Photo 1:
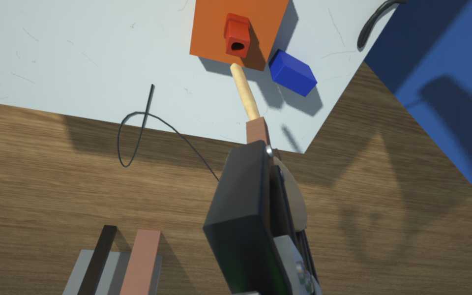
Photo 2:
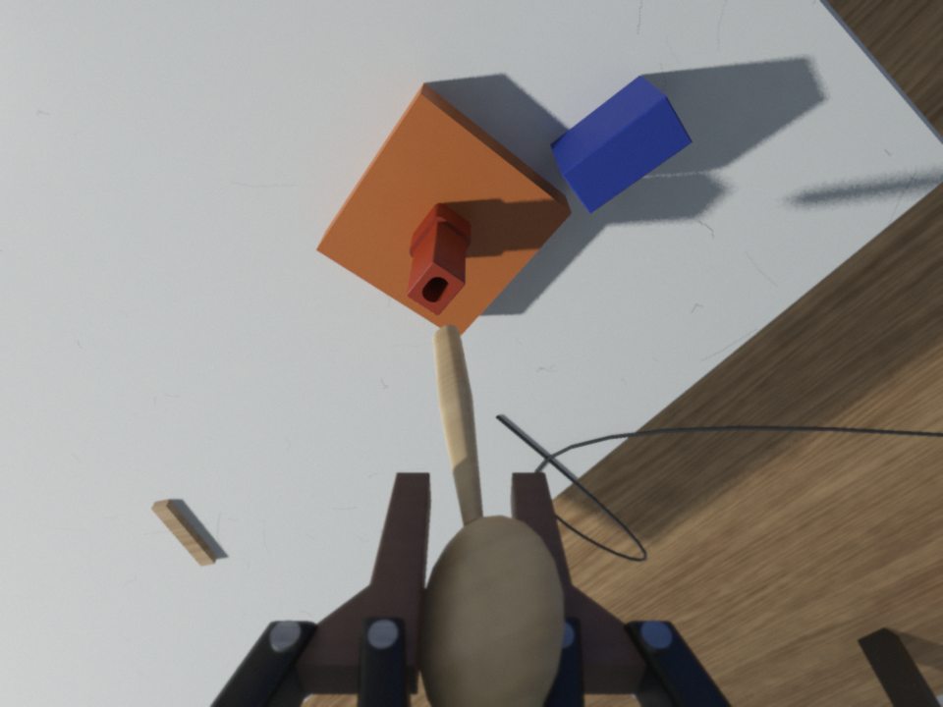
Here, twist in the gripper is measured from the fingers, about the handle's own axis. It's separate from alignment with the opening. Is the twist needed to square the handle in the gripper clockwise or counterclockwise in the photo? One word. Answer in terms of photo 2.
clockwise
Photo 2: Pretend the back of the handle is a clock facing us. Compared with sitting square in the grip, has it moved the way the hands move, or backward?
It has moved backward, 32.2°.
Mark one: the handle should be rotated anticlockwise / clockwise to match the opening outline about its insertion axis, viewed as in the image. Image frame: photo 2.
anticlockwise
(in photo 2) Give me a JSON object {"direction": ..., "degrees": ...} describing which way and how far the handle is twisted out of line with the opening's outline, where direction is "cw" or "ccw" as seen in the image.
{"direction": "cw", "degrees": 20.9}
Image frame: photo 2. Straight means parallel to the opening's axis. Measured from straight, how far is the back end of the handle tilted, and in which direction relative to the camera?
8.5°, toward the camera
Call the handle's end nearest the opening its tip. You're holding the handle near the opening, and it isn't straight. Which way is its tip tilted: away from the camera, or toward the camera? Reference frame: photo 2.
away
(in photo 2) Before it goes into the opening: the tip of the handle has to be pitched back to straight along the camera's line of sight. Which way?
Toward the lens
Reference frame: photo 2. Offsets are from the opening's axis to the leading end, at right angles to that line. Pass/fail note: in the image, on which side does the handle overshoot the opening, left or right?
Right
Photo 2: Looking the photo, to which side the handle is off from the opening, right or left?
Right
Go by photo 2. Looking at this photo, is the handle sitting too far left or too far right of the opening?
It's sitting too far right.
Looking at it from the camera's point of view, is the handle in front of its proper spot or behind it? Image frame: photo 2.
behind
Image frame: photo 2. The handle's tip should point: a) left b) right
b
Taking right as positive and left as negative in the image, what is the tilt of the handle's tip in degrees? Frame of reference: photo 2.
-4.8°
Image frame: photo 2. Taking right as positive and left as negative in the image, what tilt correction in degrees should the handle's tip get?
4.8°
